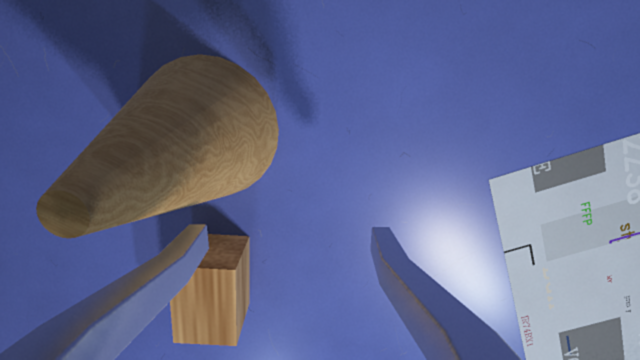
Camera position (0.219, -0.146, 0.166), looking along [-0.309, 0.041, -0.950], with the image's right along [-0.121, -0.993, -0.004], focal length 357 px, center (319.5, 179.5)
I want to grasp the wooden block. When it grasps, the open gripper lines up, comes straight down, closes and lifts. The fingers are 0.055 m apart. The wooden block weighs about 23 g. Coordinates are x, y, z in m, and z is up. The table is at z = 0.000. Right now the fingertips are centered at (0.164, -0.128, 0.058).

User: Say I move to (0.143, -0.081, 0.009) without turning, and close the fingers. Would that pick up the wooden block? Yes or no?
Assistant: Yes

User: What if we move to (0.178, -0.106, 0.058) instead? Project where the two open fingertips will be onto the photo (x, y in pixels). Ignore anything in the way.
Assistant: (132, 206) and (300, 208)

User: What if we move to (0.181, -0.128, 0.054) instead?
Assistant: (200, 186) and (365, 188)

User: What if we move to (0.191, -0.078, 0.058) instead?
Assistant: (36, 179) and (208, 182)

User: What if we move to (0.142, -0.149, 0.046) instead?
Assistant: (281, 268) and (424, 270)
